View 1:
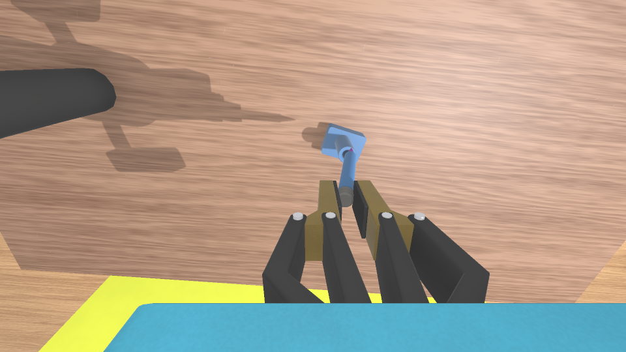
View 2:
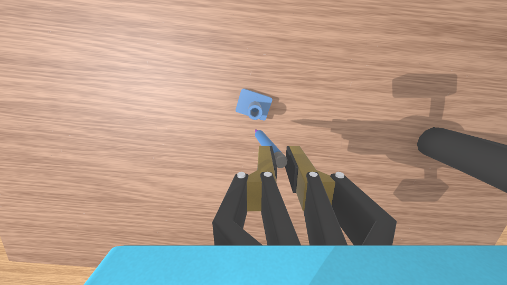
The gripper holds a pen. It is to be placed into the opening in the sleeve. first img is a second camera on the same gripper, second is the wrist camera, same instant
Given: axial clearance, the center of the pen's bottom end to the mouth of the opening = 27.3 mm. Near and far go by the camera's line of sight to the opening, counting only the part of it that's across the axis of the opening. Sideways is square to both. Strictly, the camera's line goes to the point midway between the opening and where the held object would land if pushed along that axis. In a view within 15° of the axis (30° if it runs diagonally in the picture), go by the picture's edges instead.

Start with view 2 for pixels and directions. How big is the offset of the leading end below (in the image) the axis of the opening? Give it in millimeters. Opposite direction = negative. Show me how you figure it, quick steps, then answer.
Leading end at x=255, y=129, opening at x=255, y=112
Gap along the axis ≈ 27.3 mm
Pushed straight in, it lands at x=255, y=124
Its miss has a component of 12.4 px down in the image
Scale that way ≈ 0.7 px/mm
Offset = 12.4 / 0.7 = 17.7 mm
Answer: 17.7
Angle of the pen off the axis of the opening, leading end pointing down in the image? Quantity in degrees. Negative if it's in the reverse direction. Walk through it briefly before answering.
Leading end at x=255, y=129
50 mm back along its center line: x=264, y=140
If it were straight, that would be at x=255, y=140
The difference has a component of 0.2 px down in the image
At about 0.91 px/mm, that's 0.2 / 0.91 = 0.2 mm
Its tail end leans asin(0.2 / 50) = 0° that way
Answer: 0
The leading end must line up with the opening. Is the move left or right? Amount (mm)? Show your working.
Leading end at x=255, y=129, opening at x=255, y=112
Gap along the axis ≈ 27.3 mm
Pushed straight in, it lands at x=255, y=124
Its miss has a component of 0.2 px right
Scale that way ≈ 0.71 px/mm
Offset = 0.2 / 0.71 = 0.3 mm
Answer: 0.3 mm left
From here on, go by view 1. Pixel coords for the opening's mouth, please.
x=347, y=155
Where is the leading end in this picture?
x=351, y=148
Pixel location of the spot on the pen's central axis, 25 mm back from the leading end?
x=350, y=156
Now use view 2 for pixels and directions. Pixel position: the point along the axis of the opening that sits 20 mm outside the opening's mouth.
x=255, y=114
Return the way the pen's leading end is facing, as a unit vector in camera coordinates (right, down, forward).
[-0.18, -0.30, 0.94]
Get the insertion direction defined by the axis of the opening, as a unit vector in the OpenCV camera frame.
[0.00, -0.30, 0.95]
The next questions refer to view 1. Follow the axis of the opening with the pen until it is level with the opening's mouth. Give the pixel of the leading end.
x=347, y=140
